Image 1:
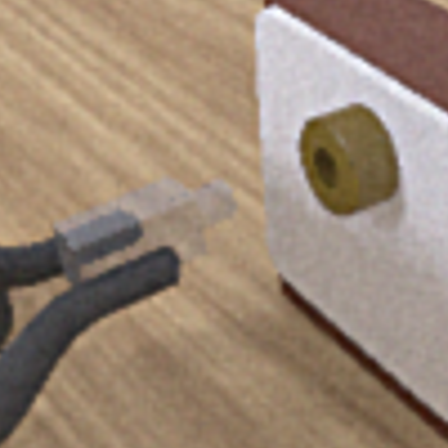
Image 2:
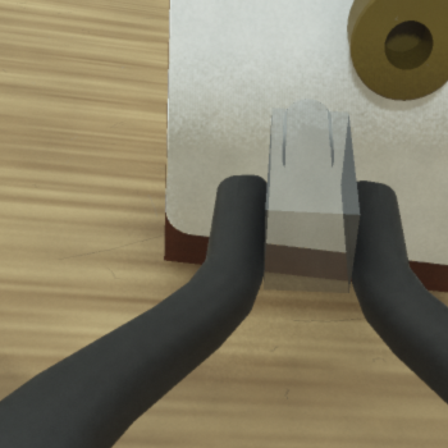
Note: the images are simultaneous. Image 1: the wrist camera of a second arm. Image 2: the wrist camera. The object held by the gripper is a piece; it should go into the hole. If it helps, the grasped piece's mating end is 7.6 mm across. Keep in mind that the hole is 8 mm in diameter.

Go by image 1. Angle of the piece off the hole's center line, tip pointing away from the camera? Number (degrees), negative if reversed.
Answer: -2
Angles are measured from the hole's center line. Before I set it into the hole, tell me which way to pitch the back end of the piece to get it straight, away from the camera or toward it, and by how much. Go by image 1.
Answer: Toward the camera by 2°
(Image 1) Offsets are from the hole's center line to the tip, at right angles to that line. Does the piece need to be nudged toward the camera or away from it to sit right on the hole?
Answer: Toward it
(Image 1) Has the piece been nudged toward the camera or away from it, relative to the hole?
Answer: Away from it
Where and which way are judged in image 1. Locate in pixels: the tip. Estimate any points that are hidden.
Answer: (227, 197)
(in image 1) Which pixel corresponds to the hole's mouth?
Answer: (326, 168)
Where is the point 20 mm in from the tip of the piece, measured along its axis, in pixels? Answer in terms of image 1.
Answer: (135, 237)
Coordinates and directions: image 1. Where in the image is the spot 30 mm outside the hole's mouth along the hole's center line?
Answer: (181, 223)
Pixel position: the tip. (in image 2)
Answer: (307, 120)
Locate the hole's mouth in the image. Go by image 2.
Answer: (408, 45)
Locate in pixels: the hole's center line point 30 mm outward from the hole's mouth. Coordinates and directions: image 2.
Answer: (438, 126)
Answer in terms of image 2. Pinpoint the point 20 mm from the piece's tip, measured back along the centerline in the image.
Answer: (308, 191)
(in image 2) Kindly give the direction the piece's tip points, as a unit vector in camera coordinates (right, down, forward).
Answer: [-0.02, -0.68, 0.73]
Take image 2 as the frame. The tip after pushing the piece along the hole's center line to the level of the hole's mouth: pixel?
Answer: (306, 88)
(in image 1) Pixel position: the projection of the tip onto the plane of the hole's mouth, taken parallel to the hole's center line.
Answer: (282, 177)
